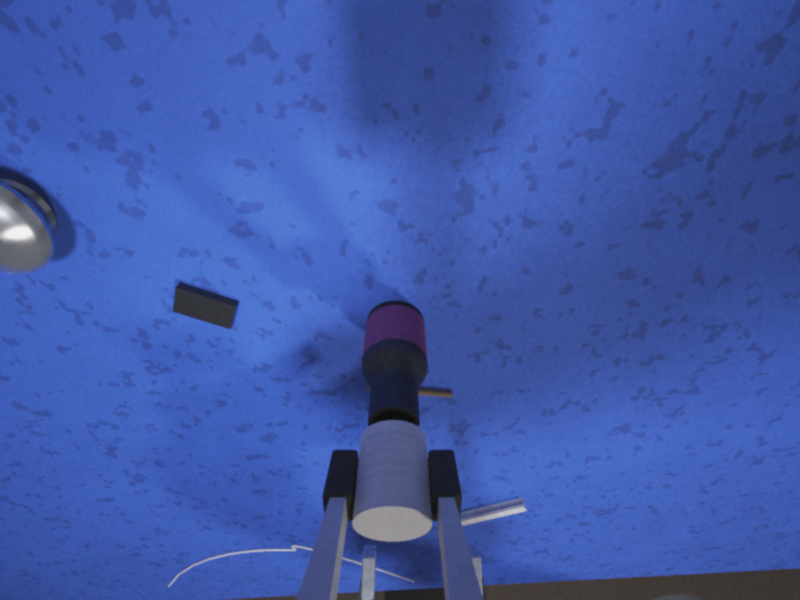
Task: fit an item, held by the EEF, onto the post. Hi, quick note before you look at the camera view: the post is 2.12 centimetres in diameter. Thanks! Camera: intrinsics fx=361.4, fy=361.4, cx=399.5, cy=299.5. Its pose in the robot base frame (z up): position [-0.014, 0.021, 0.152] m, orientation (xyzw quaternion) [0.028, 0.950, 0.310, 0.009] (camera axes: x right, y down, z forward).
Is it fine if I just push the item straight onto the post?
Yes. It's lined up and straight, so push it straight on.

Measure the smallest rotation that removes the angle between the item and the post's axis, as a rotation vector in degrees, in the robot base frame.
[0, 0, 0]

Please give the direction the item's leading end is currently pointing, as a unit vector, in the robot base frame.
[0.00, 0.00, -1.00]

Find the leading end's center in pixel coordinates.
(393, 439)

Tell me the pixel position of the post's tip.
(393, 424)

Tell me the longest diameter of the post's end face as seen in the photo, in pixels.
50

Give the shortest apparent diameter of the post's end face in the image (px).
30

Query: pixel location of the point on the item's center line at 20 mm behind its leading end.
(392, 491)

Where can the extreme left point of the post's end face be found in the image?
(368, 424)

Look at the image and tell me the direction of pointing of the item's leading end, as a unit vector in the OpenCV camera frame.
[0.00, -0.59, 0.81]

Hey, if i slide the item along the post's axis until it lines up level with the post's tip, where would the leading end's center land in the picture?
(393, 424)
